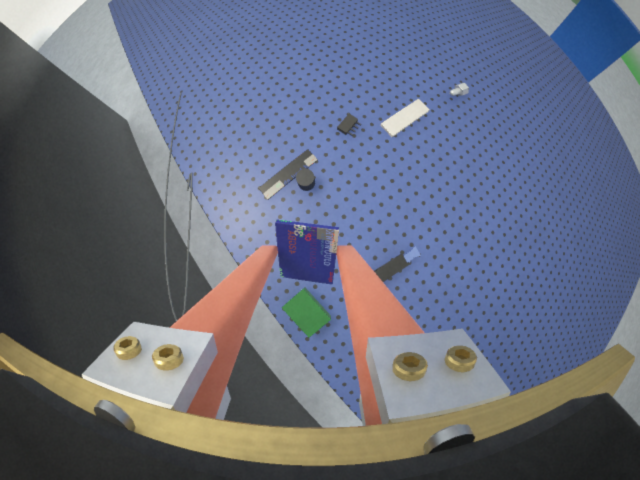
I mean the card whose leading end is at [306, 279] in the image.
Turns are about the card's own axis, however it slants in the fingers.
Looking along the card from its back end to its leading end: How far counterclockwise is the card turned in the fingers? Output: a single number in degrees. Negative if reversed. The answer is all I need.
-9
